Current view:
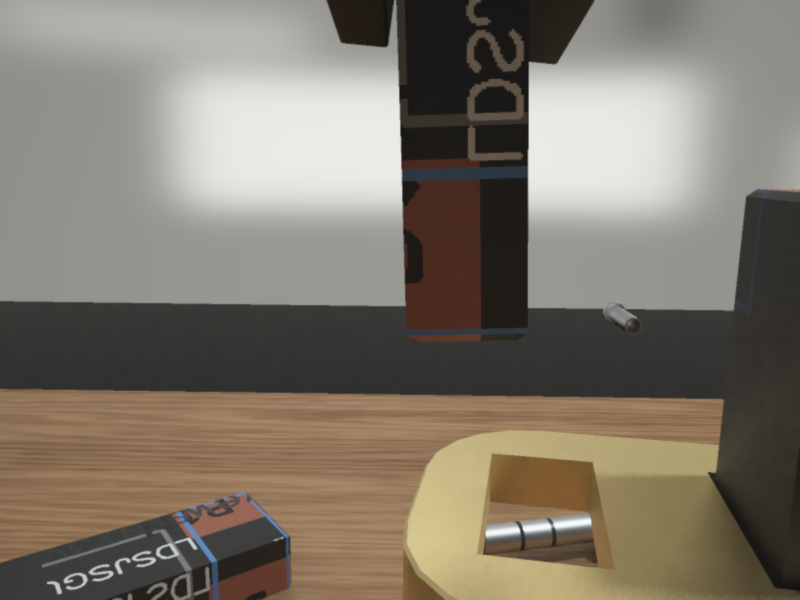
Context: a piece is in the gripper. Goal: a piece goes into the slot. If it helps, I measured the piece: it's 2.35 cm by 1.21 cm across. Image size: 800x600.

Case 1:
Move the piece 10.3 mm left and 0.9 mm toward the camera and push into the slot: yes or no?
No. That move goes the wrong way. Swing the piece's back end 2.3° right, pivoting on its lower end. Twist it 8.1° clockwise, as seen from its back end. Shift the piece 10.3 mm right and 0.9 mm toward the camera. Then slide it straight in.
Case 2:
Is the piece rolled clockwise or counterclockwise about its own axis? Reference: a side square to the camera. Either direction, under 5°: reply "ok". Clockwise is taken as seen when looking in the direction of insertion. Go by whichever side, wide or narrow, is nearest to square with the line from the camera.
ok
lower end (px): (462, 318)
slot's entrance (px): (542, 501)
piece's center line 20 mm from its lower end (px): (459, 143)
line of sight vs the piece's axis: 77.5°
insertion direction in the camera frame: [-0.01, 0.98, 0.19]
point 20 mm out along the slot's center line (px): (551, 340)
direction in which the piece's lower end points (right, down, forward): [0.03, 0.98, 0.19]
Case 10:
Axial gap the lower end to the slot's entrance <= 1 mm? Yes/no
no
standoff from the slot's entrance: 22.0 mm
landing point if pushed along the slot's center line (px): (457, 490)
